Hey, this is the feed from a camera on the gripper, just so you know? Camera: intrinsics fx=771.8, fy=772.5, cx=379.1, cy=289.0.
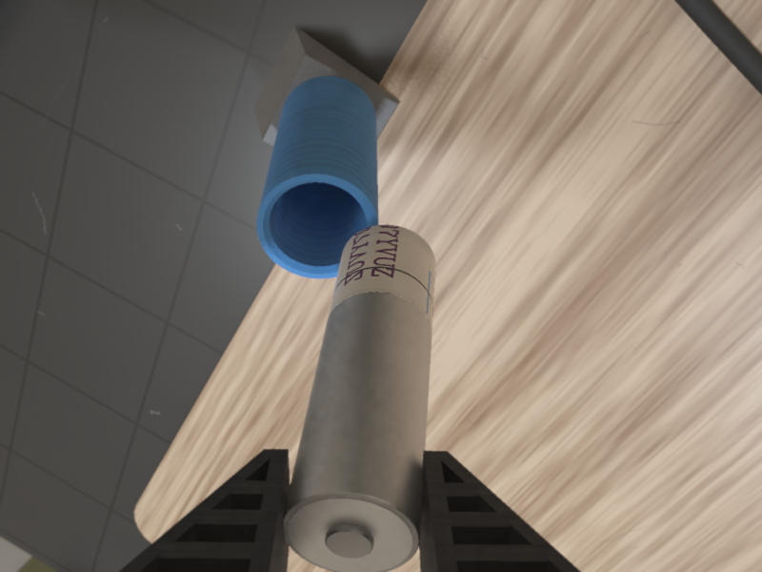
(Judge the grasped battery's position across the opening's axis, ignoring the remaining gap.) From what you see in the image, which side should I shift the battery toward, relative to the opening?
The left

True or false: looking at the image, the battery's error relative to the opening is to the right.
True

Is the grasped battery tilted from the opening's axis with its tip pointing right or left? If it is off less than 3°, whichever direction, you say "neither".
Right

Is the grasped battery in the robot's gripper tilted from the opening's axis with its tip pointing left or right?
Right

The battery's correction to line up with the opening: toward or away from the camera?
Toward

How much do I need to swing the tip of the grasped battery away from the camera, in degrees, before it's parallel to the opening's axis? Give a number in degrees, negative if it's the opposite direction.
+3

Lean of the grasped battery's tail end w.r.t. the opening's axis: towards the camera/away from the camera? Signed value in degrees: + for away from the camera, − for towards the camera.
+3

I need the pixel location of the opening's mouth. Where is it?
(317, 228)

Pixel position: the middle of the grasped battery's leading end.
(388, 263)

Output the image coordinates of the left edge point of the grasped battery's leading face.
(341, 259)

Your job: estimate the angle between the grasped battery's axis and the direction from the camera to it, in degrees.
36°

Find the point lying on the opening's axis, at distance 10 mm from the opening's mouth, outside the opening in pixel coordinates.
(315, 253)

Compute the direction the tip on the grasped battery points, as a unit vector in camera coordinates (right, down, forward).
[0.09, -0.61, 0.78]

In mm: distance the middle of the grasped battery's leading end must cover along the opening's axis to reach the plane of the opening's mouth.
4.2 mm

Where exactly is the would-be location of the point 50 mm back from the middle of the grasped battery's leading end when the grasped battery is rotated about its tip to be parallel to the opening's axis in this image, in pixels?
(394, 427)

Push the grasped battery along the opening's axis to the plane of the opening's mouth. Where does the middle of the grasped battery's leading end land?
(388, 253)

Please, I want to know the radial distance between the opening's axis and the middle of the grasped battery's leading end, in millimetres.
16.9 mm
